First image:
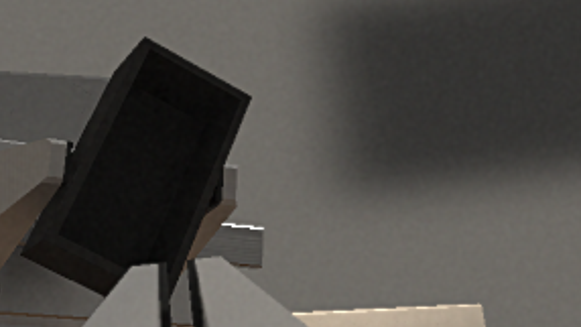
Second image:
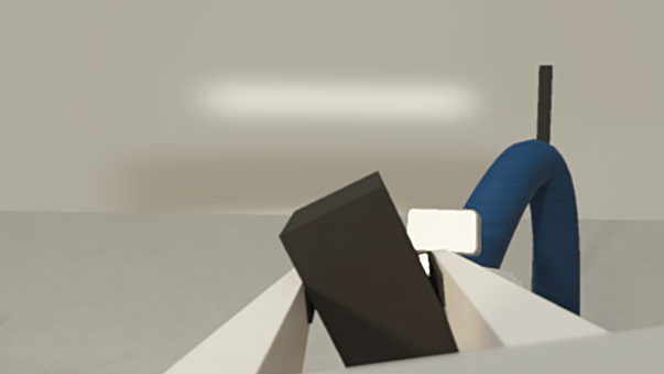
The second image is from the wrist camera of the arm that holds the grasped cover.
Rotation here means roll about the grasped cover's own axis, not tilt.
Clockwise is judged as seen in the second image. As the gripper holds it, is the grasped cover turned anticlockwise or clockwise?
Anticlockwise

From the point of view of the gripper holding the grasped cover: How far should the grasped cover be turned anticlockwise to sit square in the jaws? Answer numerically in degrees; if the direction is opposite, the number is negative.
-20

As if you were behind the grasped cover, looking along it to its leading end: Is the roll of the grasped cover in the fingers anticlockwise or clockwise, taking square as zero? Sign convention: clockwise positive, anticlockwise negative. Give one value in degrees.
-20

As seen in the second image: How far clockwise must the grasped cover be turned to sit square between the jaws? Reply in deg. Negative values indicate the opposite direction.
20
